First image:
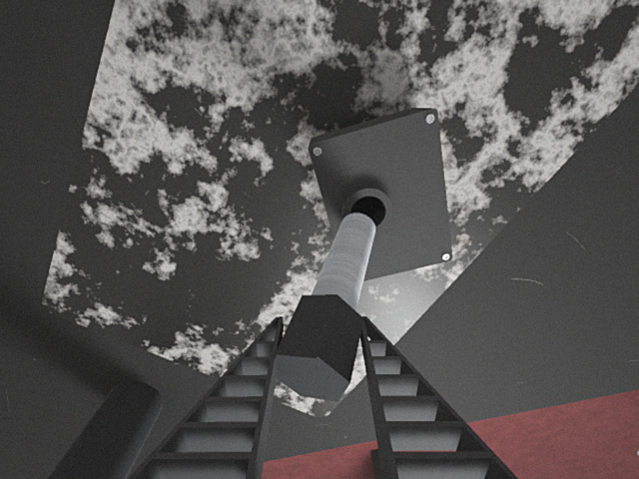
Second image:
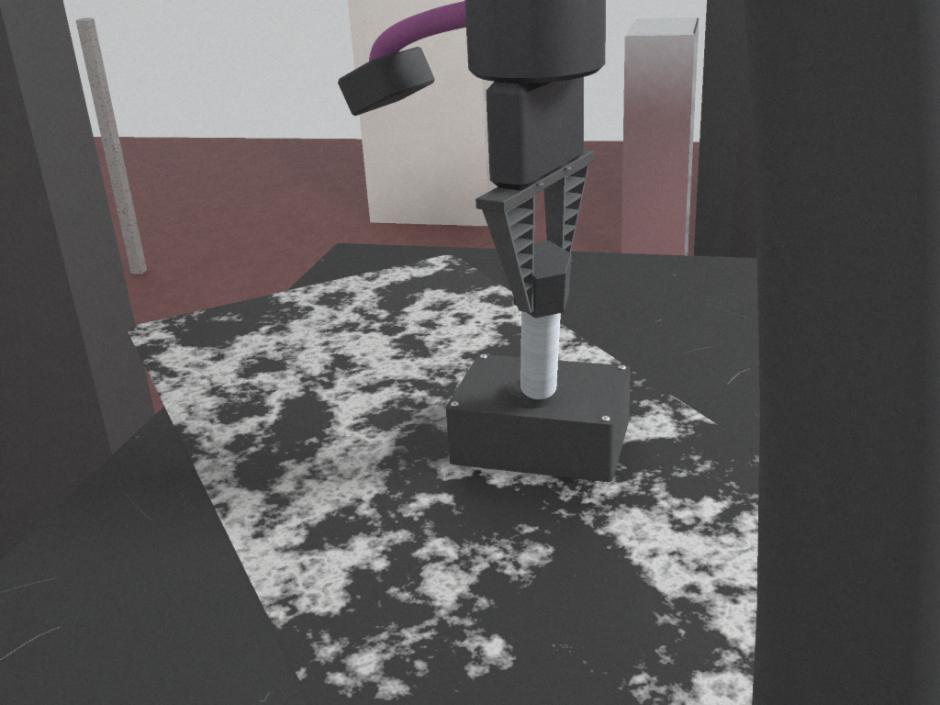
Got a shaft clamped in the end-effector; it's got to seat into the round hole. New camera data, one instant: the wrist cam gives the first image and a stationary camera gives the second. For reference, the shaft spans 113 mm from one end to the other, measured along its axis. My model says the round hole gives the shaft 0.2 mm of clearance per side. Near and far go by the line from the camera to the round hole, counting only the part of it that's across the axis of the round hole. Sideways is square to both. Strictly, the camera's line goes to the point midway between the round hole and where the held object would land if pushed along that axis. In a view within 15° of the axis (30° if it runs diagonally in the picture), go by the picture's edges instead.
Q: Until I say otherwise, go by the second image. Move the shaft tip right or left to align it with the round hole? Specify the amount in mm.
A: 4.3 mm left
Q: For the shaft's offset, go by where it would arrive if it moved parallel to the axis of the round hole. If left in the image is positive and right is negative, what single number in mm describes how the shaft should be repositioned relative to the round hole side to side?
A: +4.3 mm
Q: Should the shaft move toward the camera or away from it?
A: away
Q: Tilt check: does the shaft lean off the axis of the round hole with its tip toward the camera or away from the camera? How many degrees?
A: 20.0° away
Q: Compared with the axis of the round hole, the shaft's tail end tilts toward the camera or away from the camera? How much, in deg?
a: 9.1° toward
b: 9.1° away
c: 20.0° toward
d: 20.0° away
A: c
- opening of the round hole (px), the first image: [368, 212]
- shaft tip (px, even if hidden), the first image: [358, 226]
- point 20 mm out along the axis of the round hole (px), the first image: [373, 223]
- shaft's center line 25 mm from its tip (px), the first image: [351, 247]
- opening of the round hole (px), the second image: [531, 385]
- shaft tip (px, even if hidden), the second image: [538, 387]
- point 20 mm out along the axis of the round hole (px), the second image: [531, 359]
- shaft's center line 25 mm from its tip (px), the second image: [539, 362]
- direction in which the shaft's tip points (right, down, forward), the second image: [0.03, 0.69, 0.72]
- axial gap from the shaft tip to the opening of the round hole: 3.6 mm
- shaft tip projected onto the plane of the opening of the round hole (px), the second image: [538, 392]
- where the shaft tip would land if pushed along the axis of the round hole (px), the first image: [357, 224]
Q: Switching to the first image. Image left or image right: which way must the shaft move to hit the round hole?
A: Image right
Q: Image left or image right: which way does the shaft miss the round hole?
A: Image left
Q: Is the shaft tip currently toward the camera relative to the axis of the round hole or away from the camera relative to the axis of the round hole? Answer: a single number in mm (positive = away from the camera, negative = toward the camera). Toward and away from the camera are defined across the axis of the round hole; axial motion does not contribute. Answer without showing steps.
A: 5.4
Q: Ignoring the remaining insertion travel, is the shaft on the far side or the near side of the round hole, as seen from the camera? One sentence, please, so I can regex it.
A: It is on the far side.
